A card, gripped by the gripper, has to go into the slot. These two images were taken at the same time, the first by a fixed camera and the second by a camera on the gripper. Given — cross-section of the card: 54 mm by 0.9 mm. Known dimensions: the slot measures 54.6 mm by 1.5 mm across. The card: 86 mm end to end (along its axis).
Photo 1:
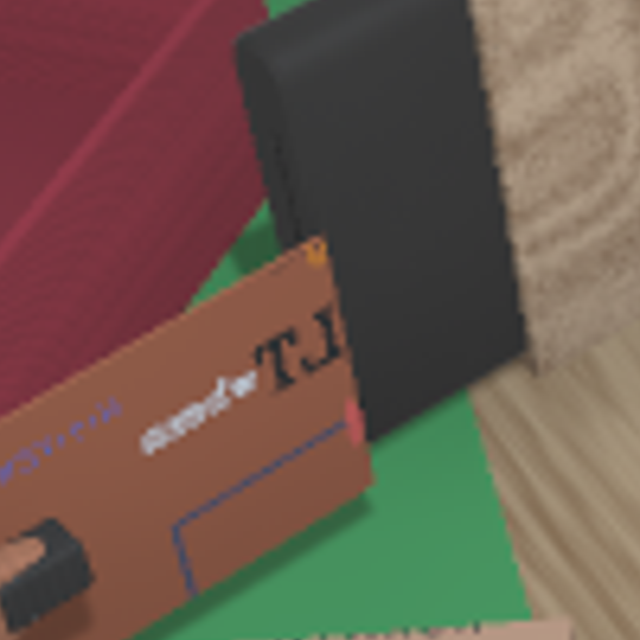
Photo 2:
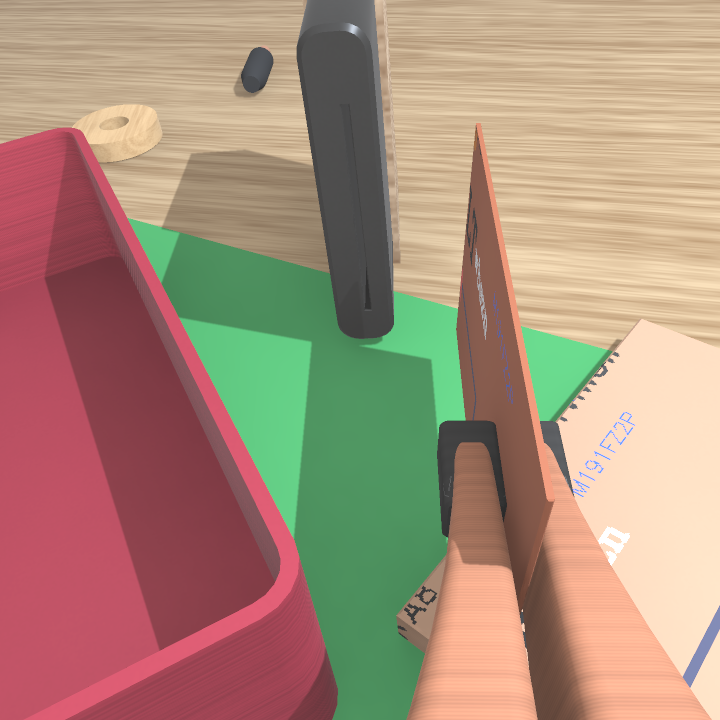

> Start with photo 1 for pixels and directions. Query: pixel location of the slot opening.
(305, 270)
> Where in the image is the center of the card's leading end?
(349, 364)
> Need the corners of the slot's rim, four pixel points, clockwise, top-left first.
(271, 134), (276, 138), (337, 396), (332, 392)
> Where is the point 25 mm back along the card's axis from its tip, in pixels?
(225, 438)
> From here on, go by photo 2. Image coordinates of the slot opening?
(357, 219)
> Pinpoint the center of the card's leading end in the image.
(466, 238)
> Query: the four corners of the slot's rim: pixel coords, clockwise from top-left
(341, 109), (348, 108), (370, 307), (364, 308)
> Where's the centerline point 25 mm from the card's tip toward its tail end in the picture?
(477, 313)
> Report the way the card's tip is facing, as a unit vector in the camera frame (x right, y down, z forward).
[0.02, -0.71, 0.70]
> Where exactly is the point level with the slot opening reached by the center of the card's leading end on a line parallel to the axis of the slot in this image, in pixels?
(463, 215)
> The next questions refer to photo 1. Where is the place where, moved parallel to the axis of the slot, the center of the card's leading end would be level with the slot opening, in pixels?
(394, 338)
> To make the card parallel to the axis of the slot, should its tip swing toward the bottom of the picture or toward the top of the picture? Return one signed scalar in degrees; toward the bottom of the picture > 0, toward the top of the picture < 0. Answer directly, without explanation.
1
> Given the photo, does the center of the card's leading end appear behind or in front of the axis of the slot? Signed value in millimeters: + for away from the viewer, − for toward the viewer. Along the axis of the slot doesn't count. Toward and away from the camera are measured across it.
-17.9
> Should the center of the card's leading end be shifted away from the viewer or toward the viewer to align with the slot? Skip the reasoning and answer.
Away
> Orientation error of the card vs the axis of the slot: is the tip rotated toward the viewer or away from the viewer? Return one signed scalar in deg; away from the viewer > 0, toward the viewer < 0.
-1
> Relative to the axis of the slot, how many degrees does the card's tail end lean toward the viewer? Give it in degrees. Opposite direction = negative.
-1
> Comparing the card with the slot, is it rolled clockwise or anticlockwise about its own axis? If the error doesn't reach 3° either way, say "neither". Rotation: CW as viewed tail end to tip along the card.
Clockwise
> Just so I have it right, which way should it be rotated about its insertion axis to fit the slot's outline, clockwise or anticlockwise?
Anticlockwise
